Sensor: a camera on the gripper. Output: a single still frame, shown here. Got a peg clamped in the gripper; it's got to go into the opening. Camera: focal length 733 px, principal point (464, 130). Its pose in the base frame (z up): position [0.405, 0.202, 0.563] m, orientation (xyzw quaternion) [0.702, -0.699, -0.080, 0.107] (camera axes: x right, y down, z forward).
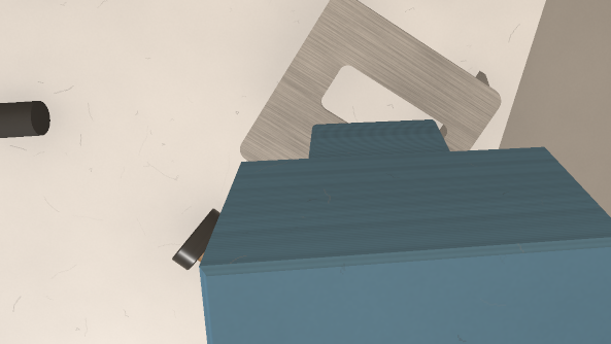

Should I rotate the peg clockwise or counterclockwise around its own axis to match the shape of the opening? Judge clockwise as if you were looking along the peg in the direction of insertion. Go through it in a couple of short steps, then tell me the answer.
Across its tip, its midline runs from (316, 146) to (432, 140)
Matched to the opening, that would run from (325, 114) to (423, 171)
So it's rolled about 34° counterclockwise
Answer: clockwise
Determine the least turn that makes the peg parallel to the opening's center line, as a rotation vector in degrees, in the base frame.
[-7, 0, 0]
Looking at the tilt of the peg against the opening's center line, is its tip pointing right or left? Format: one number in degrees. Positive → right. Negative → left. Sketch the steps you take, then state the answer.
Tip at (375, 143)
50 mm back along its center line: (384, 196)
If it were straight, that would be at (360, 195)
The difference has a component of 23.6 px right
At about 3.77 px/mm, that's 23.6 / 3.77 = 6.3 mm
Its tail end leans asin(6.3 / 50) = 7° that way, so its tip points left
Answer: -7
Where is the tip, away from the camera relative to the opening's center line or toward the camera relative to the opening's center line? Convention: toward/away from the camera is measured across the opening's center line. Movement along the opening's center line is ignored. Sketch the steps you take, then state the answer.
Tip at (375, 143), opening at (384, 117)
Gap along the axis ≈ 14.0 mm
Pushed straight in, it lands at (378, 132)
Its miss has a component of 16.1 px away from the camera
Scale that way ≈ 2.76 px/mm
Offset = 16.1 / 2.76 = 5.8 mm
Answer: away
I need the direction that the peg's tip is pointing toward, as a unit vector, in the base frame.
[0.01, 0.13, -0.99]
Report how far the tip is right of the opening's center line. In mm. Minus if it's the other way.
-0.6
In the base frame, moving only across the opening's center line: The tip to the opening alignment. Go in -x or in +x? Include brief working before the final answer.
Move right ≈ 0.6 mm, along [-0.28, -0.96, 0.00]
Move away from the camera ≈ -5.8 mm, along [-0.96, 0.28, 0.00]
x: 0.6 × -0.28 + -5.8 × -0.96 = 5.4 mm
Answer: +x
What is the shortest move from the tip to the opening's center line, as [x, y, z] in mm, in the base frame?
[5.4, -2.2, 0.0]
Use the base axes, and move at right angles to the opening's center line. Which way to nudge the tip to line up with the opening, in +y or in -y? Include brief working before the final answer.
Move right ≈ 0.6 mm, along [-0.28, -0.96, 0.00]
Move away from the camera ≈ -5.8 mm, along [-0.96, 0.28, 0.00]
y: 0.6 × -0.96 + -5.8 × 0.28 = -2.2 mm
Answer: -y
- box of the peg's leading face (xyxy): [315, 121, 432, 165]
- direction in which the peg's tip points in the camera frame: [-0.17, -0.27, 0.95]
